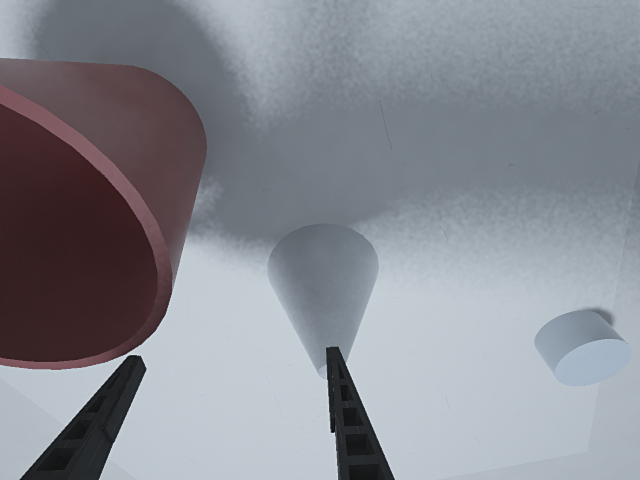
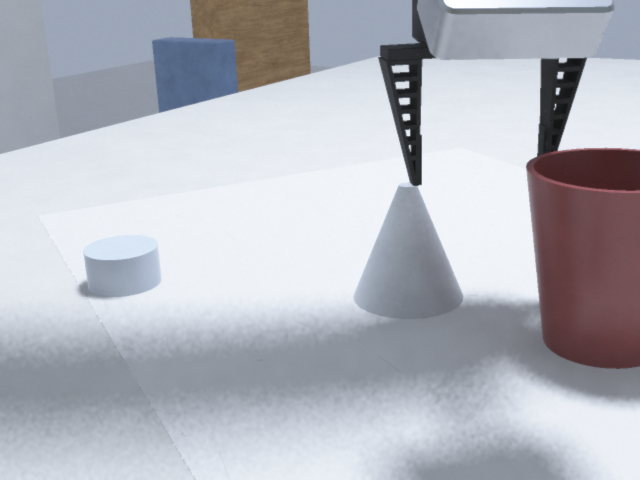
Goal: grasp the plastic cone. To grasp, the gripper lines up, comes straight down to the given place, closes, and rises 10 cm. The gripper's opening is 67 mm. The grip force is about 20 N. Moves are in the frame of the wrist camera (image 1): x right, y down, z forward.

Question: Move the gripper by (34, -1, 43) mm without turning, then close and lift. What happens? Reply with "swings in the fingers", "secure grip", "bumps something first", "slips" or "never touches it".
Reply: secure grip
